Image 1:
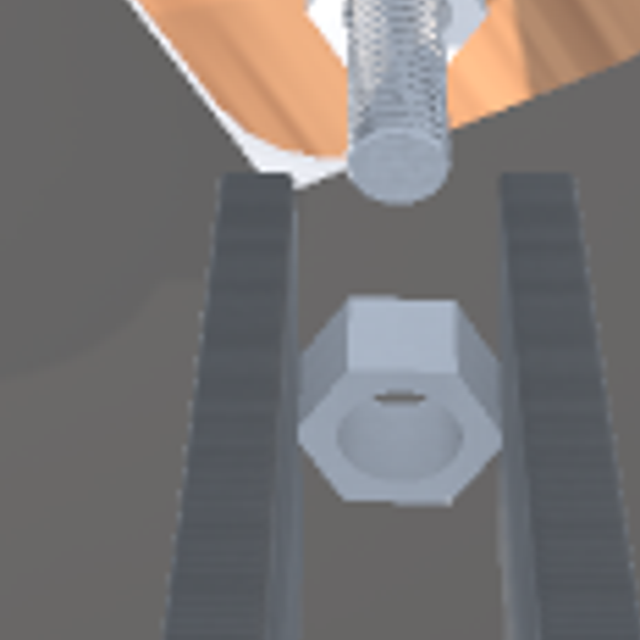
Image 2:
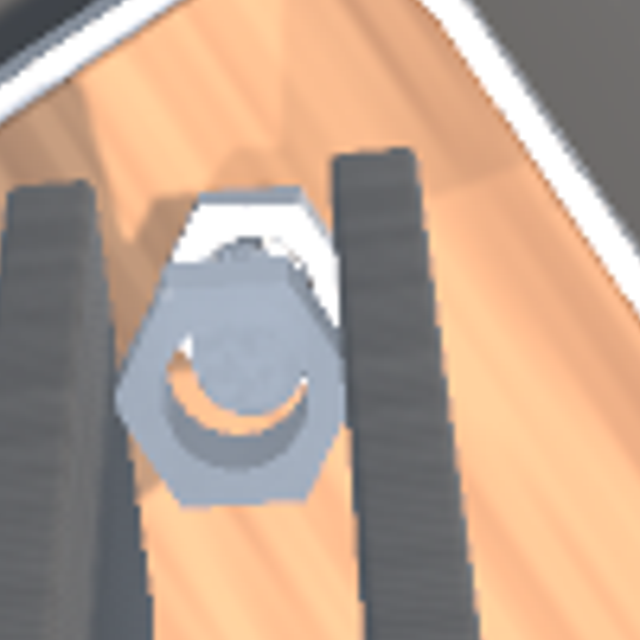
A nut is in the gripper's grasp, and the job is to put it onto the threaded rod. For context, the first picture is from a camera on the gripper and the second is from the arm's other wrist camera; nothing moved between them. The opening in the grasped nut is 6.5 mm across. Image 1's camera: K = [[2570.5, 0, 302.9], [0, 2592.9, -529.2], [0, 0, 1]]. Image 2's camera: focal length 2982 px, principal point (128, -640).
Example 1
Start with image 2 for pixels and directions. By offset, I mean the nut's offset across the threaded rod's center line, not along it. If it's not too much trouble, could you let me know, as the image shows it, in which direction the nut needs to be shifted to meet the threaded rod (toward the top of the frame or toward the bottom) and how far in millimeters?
Toward the bottom of the frame, 2.7 mm

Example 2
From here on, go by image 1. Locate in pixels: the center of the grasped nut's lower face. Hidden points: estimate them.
(399, 360)

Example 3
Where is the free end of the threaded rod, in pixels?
(398, 168)

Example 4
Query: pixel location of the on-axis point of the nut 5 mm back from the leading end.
(399, 436)

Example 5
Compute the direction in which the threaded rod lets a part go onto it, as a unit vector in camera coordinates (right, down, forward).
[0.03, -0.50, 0.87]

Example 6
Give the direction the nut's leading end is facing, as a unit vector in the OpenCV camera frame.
[0.03, -0.47, 0.88]

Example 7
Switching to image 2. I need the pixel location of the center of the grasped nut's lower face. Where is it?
(237, 362)

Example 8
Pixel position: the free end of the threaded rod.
(249, 358)

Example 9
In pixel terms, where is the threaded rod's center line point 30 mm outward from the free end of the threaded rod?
(231, 553)

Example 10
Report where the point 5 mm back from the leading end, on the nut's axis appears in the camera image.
(235, 394)

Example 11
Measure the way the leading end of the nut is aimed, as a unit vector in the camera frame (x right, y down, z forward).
[0.06, 0.04, 1.00]

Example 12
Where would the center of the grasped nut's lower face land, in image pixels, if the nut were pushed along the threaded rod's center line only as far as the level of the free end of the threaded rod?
(243, 303)

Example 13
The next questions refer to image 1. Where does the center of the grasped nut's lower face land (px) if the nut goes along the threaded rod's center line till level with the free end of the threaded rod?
(397, 203)
